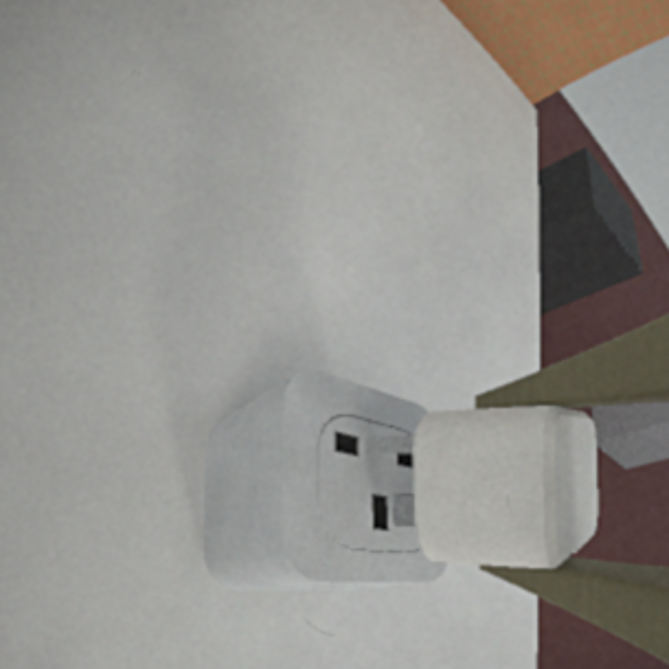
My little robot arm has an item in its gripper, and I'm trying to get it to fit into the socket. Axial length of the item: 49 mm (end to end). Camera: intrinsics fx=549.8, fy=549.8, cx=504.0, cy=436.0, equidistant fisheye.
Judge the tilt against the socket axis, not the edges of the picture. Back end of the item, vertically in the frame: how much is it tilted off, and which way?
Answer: 14°, down
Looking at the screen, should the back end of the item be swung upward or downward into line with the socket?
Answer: upward
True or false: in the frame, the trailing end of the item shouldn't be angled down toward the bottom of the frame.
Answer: True
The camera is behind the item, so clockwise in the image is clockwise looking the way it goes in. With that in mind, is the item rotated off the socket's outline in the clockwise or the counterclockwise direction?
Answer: It's rotated off in the counterclockwise direction.
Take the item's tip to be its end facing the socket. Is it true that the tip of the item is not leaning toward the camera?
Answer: No
